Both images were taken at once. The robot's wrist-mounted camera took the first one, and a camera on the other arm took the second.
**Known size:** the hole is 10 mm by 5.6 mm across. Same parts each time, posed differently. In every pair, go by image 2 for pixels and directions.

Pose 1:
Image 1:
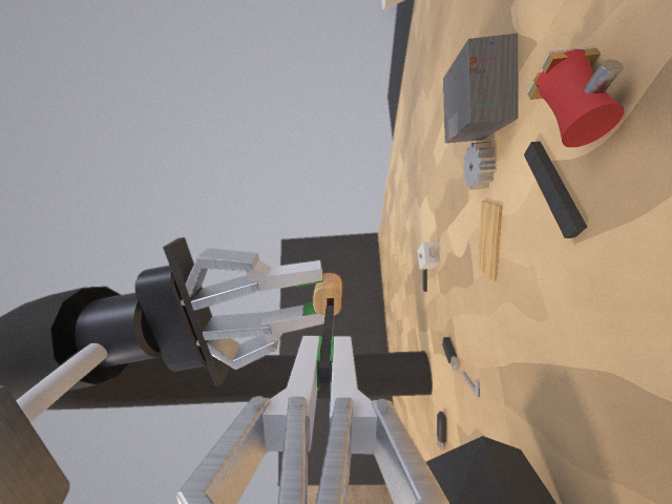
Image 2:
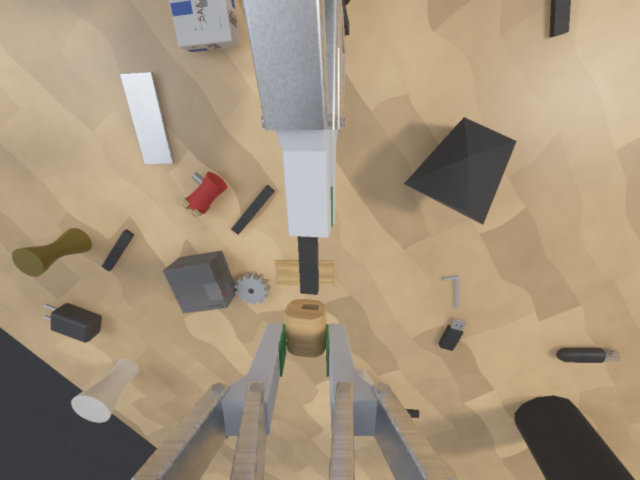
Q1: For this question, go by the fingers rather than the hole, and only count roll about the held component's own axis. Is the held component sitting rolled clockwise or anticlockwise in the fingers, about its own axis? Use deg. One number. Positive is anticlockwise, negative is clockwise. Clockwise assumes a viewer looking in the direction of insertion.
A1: 0

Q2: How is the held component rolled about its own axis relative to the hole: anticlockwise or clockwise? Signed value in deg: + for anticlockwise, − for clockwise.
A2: 0

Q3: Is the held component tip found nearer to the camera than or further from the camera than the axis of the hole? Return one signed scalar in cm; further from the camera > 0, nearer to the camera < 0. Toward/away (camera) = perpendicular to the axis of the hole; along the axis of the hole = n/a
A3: 0.00

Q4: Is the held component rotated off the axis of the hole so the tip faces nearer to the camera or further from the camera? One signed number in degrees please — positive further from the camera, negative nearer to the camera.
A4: 0
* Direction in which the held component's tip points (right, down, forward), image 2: [0.01, 0.93, 0.37]

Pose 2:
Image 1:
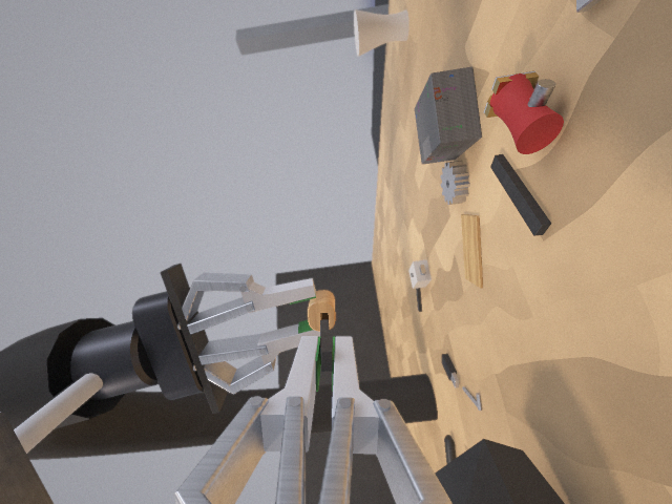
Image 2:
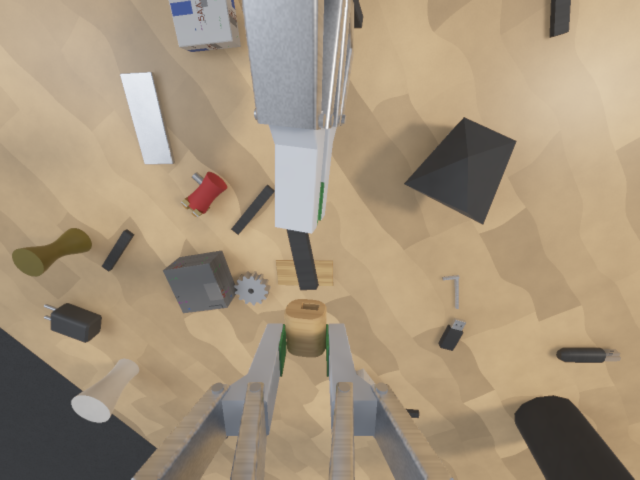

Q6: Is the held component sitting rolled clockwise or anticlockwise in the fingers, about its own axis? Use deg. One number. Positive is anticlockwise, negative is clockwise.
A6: 1

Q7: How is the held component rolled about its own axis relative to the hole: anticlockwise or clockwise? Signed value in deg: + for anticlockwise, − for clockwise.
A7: -3

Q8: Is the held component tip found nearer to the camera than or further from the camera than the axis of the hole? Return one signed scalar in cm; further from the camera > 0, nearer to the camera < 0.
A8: 0.00

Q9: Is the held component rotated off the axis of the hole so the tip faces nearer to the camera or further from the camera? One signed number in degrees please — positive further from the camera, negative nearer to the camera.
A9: -6
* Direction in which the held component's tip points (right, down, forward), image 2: [0.18, 0.94, 0.28]

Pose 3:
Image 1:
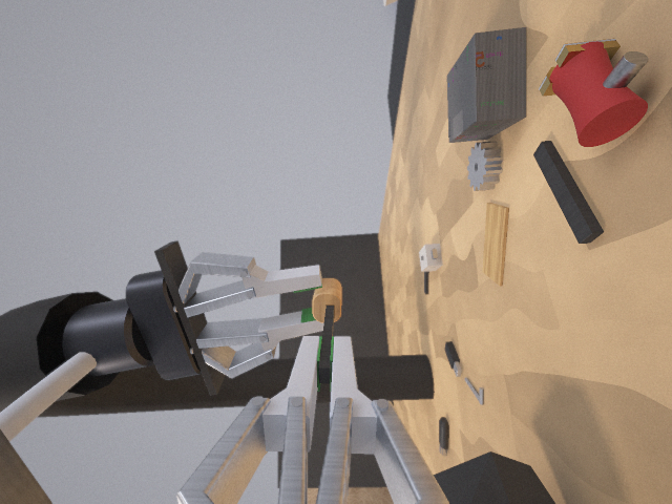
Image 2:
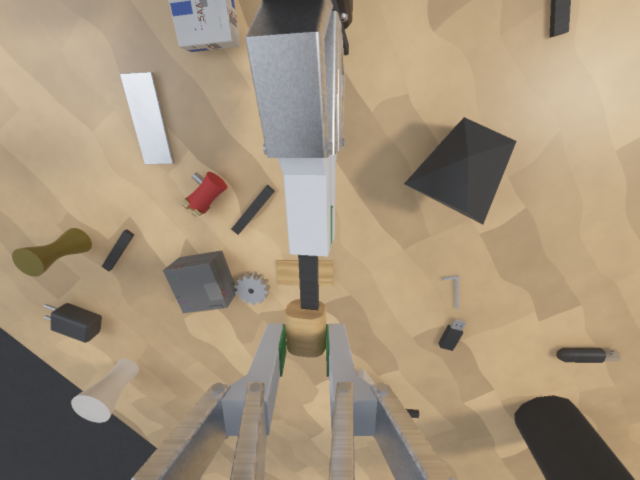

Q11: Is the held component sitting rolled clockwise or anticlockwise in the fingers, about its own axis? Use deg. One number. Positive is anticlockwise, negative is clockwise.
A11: 0

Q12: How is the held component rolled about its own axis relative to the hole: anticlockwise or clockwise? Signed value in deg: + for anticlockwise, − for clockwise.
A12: 0

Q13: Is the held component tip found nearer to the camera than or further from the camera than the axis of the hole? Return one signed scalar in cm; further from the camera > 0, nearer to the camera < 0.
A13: 0.00

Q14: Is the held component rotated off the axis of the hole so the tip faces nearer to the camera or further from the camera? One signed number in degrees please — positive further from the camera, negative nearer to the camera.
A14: 0
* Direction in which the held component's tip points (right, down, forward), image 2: [0.01, 0.93, 0.37]
